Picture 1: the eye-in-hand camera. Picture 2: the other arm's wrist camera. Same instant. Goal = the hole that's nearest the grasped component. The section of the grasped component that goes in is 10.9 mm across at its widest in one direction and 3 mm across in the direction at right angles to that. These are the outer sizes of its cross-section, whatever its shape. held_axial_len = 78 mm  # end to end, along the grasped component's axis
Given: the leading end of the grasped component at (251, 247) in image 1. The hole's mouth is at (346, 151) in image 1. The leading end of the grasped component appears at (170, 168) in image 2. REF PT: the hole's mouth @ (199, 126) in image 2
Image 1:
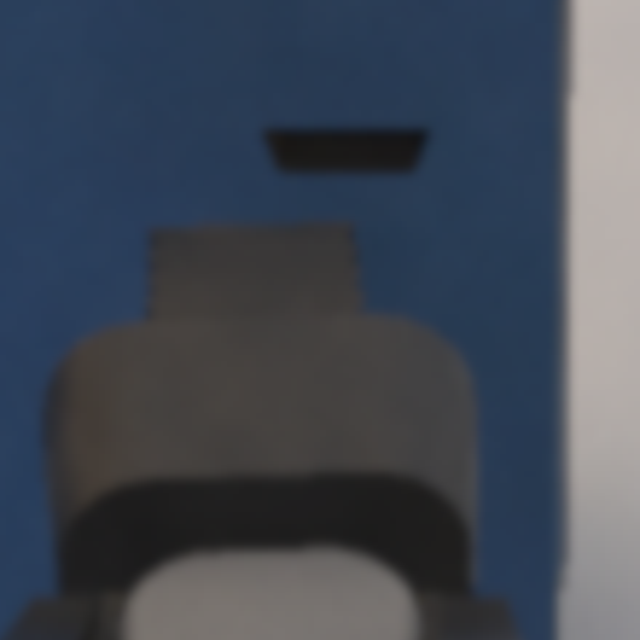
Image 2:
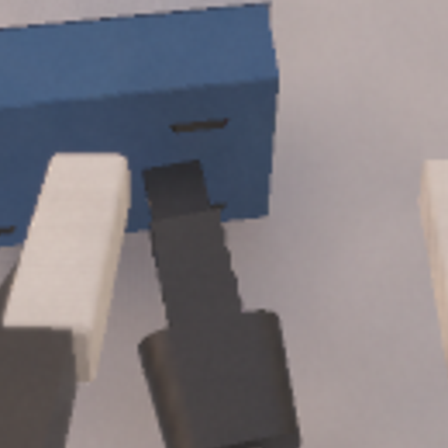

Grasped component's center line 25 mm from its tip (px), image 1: (257, 377)
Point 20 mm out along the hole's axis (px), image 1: (331, 263)
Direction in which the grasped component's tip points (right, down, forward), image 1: [-0.08, -0.38, 0.92]
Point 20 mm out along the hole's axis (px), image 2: (213, 223)
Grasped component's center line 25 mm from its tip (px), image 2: (198, 288)
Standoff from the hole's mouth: 5.5 mm
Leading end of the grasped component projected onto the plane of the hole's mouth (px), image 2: (167, 142)
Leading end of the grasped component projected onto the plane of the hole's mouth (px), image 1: (257, 216)
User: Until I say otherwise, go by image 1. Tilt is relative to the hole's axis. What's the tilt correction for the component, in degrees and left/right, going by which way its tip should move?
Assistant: 4° right
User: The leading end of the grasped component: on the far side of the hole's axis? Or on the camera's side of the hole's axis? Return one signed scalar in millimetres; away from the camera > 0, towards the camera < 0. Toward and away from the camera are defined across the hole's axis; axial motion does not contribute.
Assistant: 5.6
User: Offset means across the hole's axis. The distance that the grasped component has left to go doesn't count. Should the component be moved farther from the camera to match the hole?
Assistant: No
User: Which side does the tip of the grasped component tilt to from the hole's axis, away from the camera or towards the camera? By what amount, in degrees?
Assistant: 4° away
